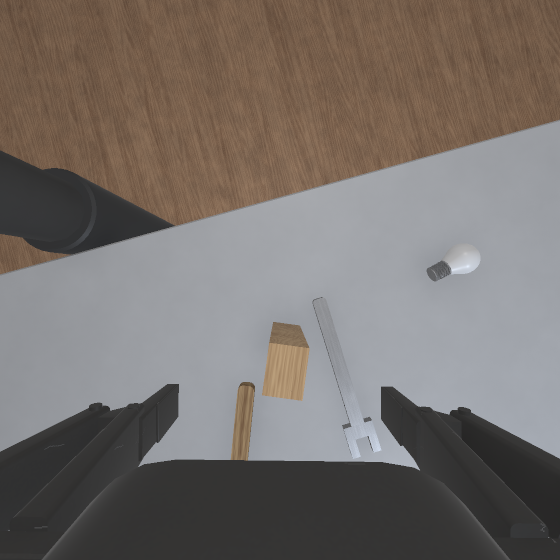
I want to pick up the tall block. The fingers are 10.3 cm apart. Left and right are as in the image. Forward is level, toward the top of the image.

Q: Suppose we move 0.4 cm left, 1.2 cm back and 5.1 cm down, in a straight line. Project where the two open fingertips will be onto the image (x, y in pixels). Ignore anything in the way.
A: [198, 387] and [349, 389]

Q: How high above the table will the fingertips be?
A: 12.9 cm

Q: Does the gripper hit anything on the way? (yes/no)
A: no

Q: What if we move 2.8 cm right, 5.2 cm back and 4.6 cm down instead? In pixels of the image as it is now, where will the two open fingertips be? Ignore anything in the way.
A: [244, 449] and [399, 451]

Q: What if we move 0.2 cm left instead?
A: [175, 400] and [377, 402]

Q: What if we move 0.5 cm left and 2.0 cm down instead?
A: [181, 386] and [359, 388]

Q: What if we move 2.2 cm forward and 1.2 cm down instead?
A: [187, 350] and [374, 353]

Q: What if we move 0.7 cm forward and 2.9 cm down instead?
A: [195, 369] and [364, 371]

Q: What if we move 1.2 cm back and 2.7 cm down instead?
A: [194, 402] and [365, 404]

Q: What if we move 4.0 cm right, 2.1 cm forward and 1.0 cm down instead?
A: [258, 354] and [448, 356]

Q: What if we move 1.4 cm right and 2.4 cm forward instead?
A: [205, 353] and [407, 355]
